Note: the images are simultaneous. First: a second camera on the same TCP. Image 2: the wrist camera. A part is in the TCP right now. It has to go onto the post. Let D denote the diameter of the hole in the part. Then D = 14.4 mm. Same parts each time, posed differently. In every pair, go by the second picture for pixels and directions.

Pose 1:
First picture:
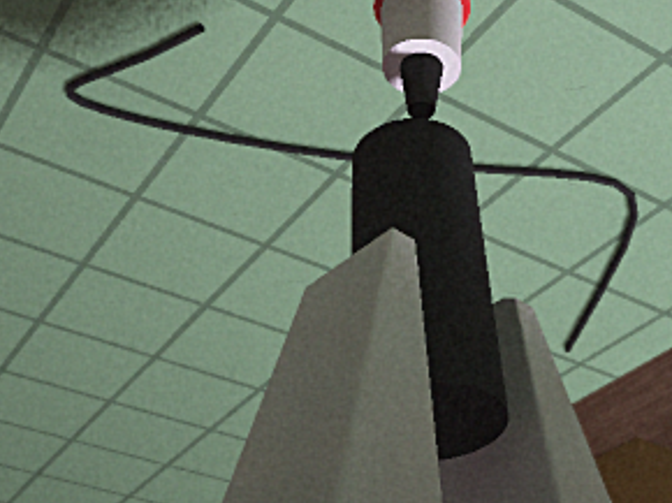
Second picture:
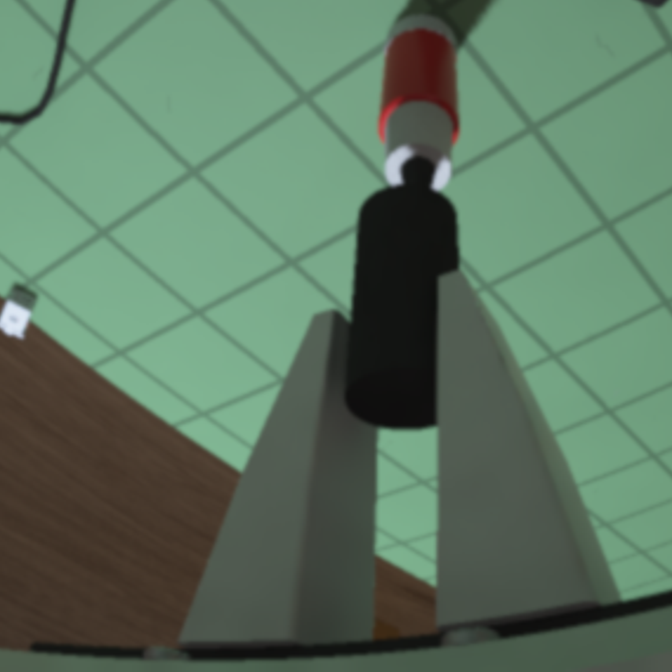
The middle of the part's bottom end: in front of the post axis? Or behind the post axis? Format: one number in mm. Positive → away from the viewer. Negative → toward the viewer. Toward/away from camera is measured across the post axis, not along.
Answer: -1.9
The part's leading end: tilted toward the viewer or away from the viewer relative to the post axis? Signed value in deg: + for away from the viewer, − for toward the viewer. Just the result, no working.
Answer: -4.2
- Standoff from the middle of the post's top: 7.1 mm

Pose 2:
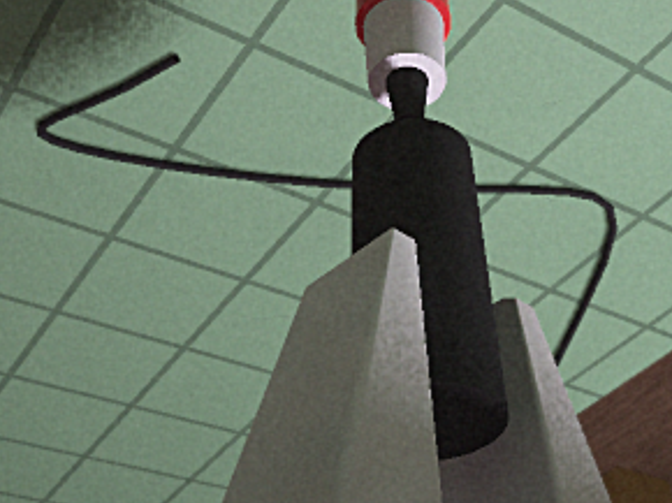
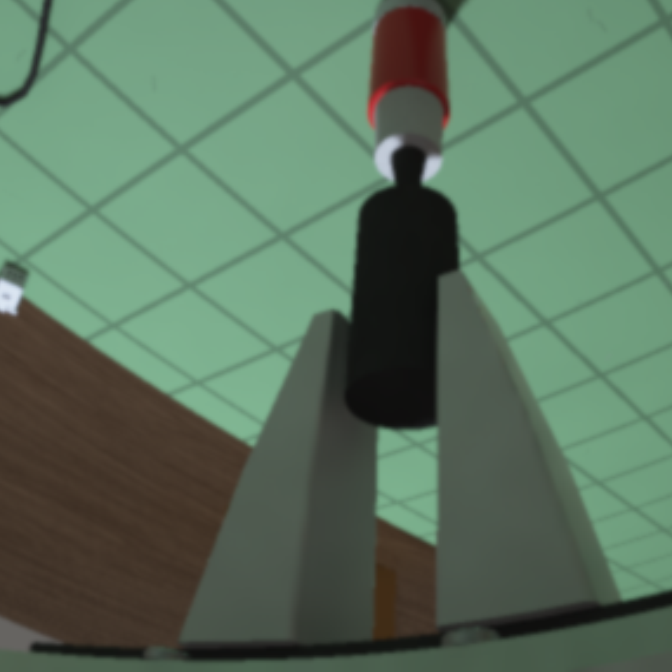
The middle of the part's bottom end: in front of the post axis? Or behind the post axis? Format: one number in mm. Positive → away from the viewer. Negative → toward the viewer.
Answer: 0.0
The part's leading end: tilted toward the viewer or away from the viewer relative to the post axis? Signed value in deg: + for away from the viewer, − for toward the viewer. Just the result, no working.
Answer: 0.0
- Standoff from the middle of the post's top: 6.6 mm

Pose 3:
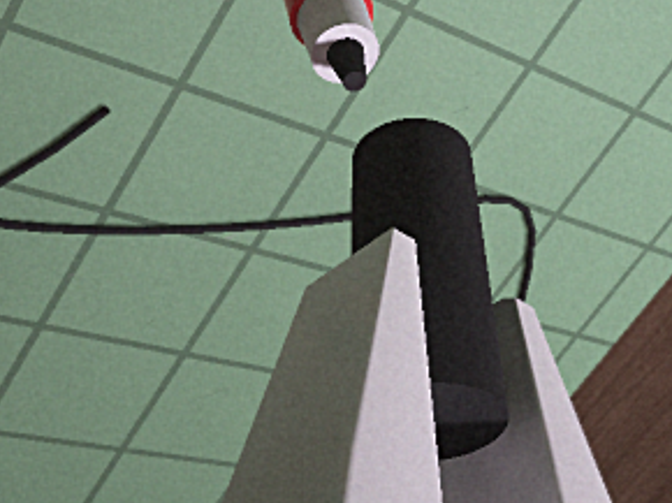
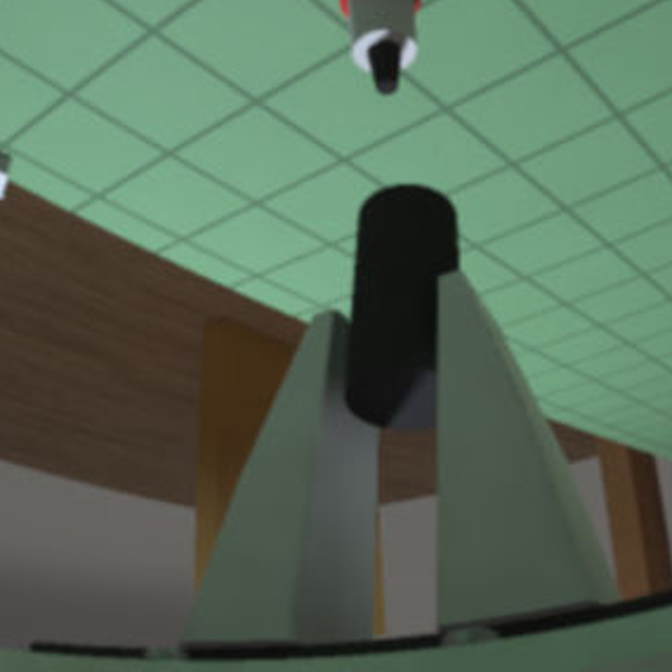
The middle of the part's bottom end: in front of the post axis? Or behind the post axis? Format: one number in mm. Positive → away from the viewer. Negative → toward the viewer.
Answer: 4.3
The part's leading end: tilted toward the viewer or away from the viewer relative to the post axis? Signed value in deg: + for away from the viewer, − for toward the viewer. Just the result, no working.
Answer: 14.5
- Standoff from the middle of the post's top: 25.7 mm

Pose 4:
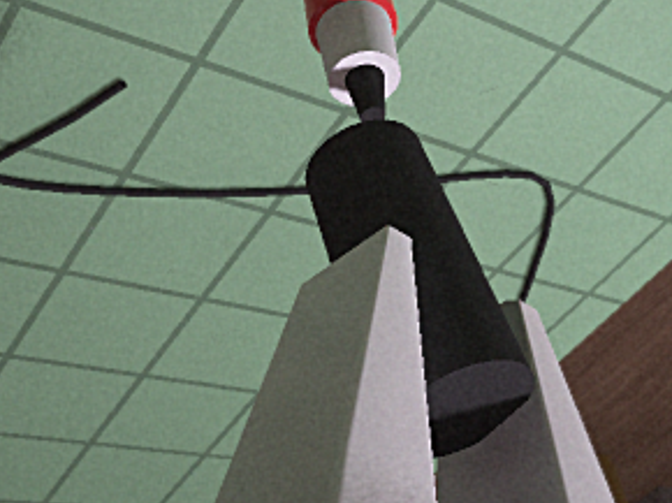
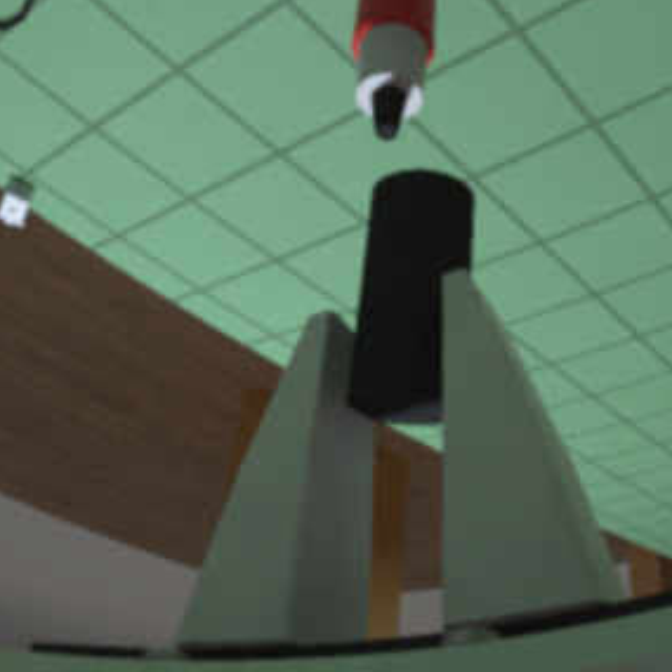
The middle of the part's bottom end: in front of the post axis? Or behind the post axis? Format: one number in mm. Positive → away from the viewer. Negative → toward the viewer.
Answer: -1.5
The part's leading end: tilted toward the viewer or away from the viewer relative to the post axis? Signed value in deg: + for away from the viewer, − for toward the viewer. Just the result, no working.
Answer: -8.1
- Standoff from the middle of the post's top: 14.9 mm
